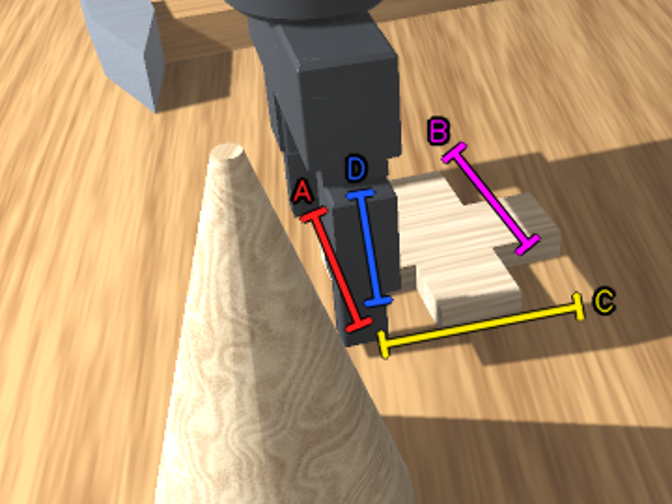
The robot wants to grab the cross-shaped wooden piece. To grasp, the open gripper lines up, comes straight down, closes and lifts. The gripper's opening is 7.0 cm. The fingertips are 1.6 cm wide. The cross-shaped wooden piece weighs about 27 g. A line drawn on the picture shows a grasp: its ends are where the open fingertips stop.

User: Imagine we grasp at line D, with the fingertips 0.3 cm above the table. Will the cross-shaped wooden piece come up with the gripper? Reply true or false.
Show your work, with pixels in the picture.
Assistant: Open fingertips: (360, 194) and (378, 301)
Way in: clear.
The fingers overlap it by 0.8 cm from their tips.
Width at the pads: 6.0 cm
Once gripped, the pads press on it about 10° from head-on.
Weight: about 27 g
Center of mass: (440, 245), 2.5 cm horizontally from the middle of where it's gripped
The pads can hold that.
Answer: true
